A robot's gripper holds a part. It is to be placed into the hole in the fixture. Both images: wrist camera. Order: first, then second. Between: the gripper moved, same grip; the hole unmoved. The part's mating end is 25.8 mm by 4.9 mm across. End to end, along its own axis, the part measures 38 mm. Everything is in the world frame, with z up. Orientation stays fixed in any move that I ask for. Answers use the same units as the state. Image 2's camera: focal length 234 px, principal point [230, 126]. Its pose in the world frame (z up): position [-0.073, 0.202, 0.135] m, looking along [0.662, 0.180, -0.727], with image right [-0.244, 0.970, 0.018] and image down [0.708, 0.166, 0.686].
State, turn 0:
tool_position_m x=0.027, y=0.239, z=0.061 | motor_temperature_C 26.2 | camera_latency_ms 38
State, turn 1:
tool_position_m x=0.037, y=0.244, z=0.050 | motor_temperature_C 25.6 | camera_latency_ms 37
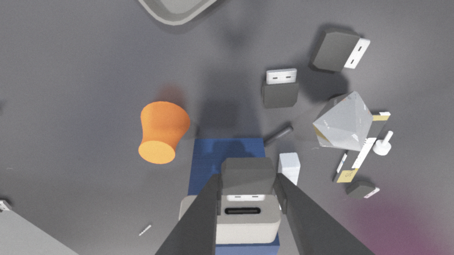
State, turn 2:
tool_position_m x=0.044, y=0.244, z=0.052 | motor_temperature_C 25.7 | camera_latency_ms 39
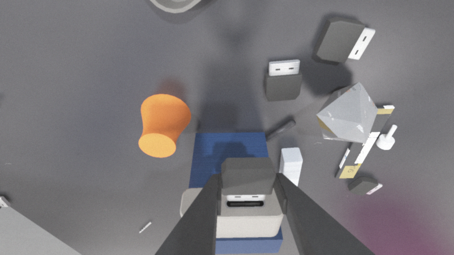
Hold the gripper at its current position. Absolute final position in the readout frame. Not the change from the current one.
x=0.044, y=0.244, z=0.052
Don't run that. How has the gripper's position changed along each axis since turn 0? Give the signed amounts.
x=0.017, y=0.005, z=-0.009
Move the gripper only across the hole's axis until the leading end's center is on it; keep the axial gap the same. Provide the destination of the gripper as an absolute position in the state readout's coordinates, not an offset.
x=0.044, y=0.244, z=0.052
